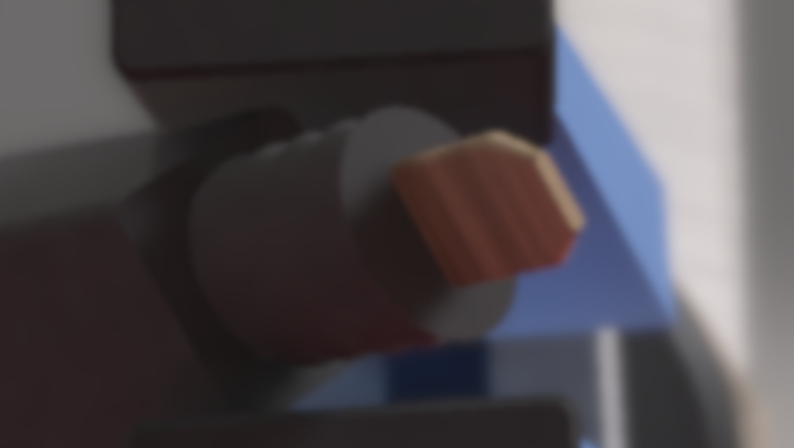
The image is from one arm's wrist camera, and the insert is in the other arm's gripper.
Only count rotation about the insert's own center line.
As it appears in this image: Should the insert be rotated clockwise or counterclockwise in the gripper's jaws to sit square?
clockwise
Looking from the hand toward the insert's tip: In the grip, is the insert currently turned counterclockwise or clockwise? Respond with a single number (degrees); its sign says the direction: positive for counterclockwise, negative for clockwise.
-31
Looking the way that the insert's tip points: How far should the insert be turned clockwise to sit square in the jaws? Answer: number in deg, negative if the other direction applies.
-31
